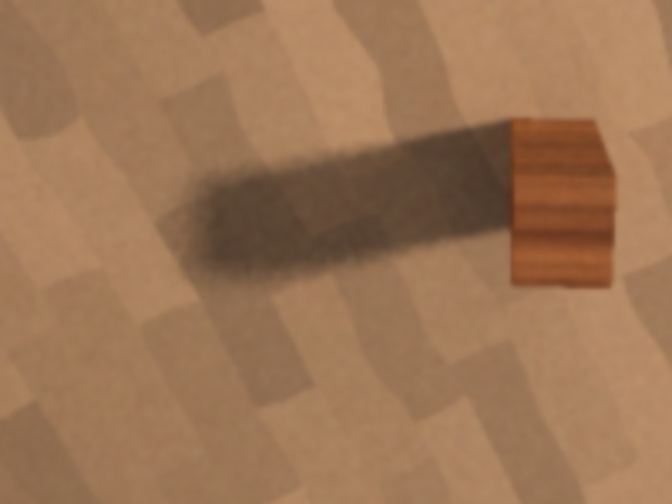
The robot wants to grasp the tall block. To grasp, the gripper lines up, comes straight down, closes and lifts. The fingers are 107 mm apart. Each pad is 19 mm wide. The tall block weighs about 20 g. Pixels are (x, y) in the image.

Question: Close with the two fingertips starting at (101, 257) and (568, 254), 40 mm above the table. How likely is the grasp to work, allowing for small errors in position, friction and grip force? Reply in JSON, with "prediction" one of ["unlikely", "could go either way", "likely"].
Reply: {"prediction": "unlikely"}
